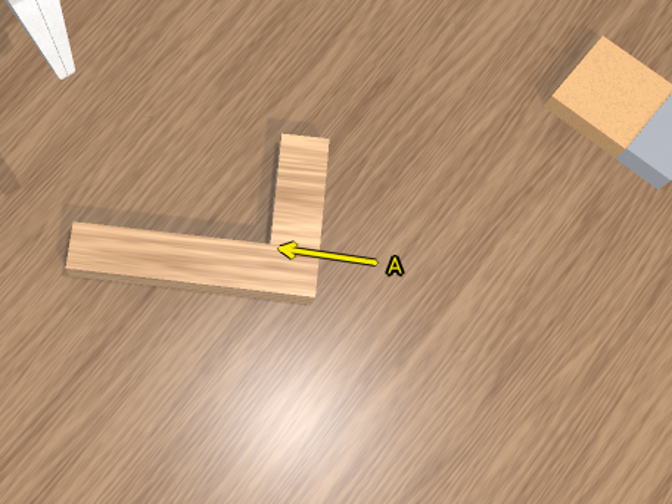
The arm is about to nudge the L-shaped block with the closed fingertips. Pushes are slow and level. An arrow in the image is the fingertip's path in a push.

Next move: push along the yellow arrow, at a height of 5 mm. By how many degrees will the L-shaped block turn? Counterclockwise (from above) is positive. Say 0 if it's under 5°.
0
